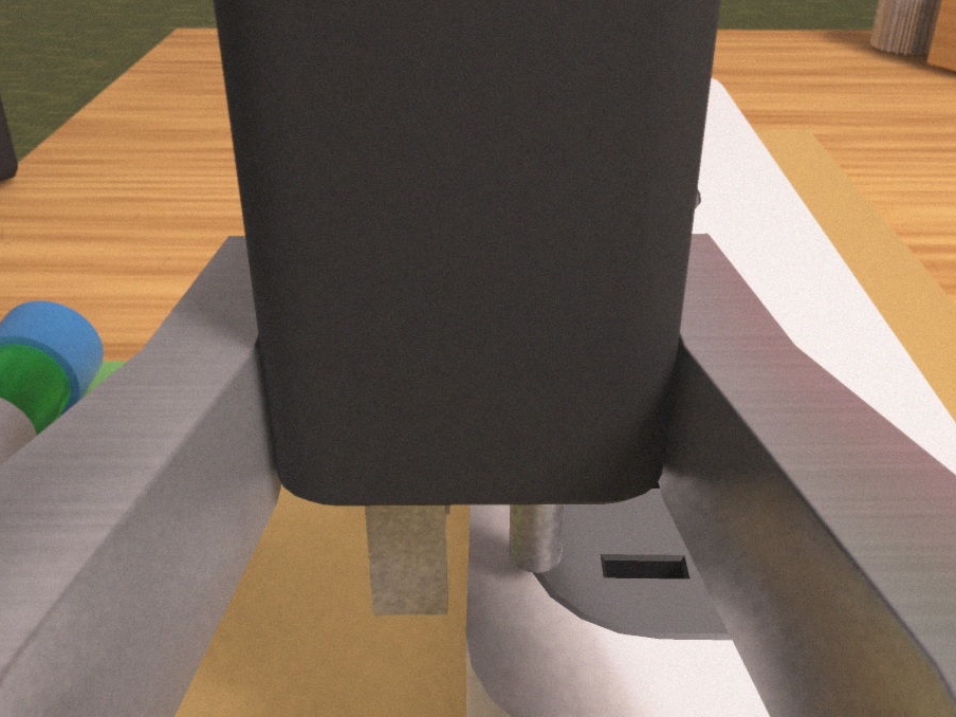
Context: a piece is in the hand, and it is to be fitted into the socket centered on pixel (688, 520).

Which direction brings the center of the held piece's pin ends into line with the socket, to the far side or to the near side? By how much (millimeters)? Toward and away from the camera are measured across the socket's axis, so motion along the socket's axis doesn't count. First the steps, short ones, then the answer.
Tip at (470, 558), socket at (688, 520)
Gap along the axis ≈ 1.7 mm
Pushed straight in, it lands at (470, 572)
Its miss has a component of 72.7 px to the near side
Scale that way ≈ 7.28 px/mm
Offset = 72.7 / 7.28 = 10.0 mm
Final answer: Far side, 10.0 mm

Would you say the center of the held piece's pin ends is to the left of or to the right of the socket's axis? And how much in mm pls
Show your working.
Tip at (470, 558), socket at (688, 520)
Gap along the axis ≈ 1.7 mm
Pushed straight in, it lands at (470, 572)
Its miss has a component of 213.1 px left
Scale that way ≈ 10.61 px/mm
Offset = 213.1 / 10.61 = 20.1 mm
Final answer: Left, 20.1 mm

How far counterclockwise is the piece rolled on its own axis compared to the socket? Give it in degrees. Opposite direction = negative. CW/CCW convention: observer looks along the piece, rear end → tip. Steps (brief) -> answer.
Across its tip, its midline runs from (380, 559) to (560, 557)
Matched to the socket, that would run from (380, 557) to (560, 559)
So it's rolled about 2° counterclockwise
Final answer: 2

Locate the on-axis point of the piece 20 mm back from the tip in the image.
(469, 374)

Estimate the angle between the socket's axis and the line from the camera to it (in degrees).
50°
